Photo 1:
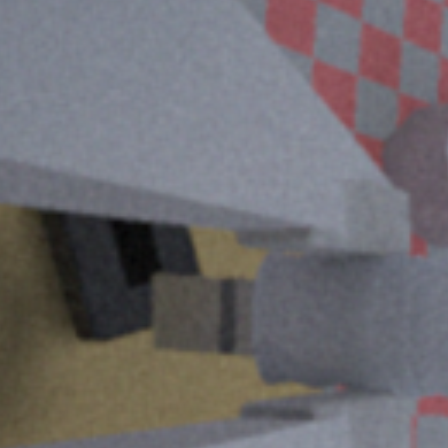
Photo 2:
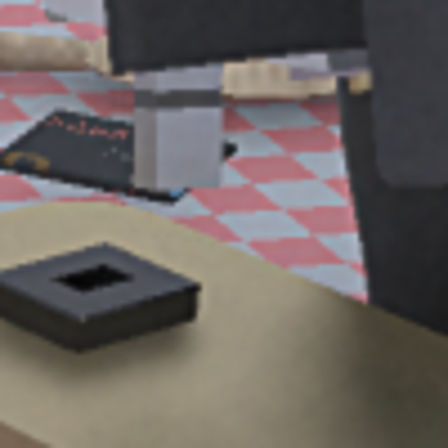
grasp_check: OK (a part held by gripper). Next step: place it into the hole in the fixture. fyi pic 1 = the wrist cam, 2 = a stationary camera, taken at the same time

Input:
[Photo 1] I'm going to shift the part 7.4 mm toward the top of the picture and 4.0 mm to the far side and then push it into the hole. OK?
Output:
No. Swing the part's back end 4.6° toward the top of the picture and 15.2° to the near side, pivoting on its tip. Roll it 15.1° counterclockwise, as seen from its back end. Then make that move, and slide it straight in.
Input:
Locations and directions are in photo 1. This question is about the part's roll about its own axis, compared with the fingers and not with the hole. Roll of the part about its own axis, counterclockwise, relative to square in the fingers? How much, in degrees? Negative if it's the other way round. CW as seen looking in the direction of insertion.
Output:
+0.5
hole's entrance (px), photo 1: (137, 250)
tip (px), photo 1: (169, 311)
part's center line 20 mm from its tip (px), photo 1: (317, 320)
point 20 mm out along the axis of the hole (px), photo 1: (238, 242)
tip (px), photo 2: (177, 187)
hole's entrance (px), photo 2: (93, 278)
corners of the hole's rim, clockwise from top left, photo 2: (50, 278), (105, 263), (137, 278), (82, 293)
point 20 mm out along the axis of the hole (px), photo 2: (109, 115)
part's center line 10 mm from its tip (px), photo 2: (178, 100)
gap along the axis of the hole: 11.6 mm
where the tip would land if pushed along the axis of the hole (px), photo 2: (167, 281)
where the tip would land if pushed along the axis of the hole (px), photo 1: (112, 312)
